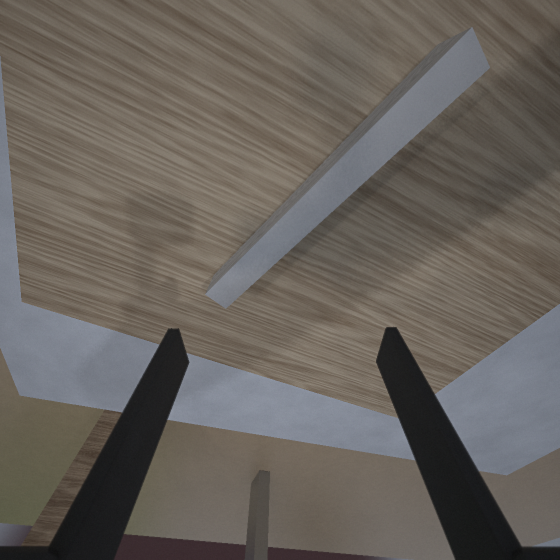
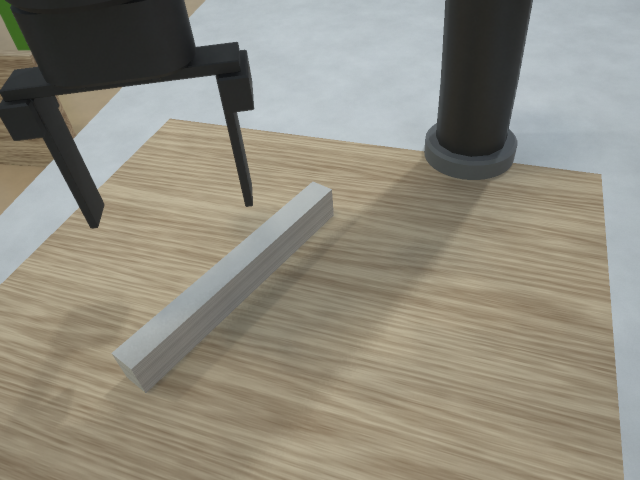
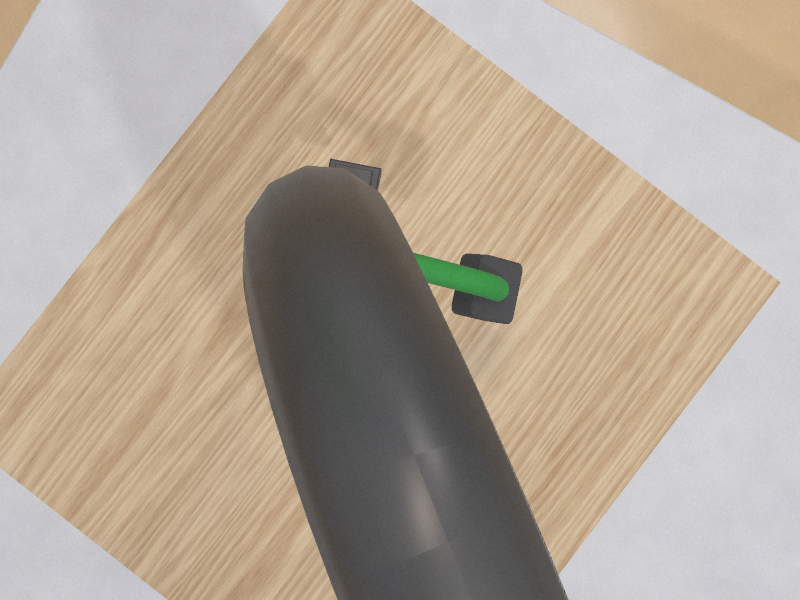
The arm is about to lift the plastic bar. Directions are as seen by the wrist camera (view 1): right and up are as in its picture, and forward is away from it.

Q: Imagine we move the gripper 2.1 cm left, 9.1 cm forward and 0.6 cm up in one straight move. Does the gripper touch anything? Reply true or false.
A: false

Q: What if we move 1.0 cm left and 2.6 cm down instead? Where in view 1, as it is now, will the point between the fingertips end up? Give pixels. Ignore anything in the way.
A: (260, 402)

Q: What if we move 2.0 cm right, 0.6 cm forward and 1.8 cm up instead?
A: (324, 301)

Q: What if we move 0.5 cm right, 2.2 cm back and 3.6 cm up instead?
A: (295, 259)

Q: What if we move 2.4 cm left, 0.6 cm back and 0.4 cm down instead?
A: (226, 356)
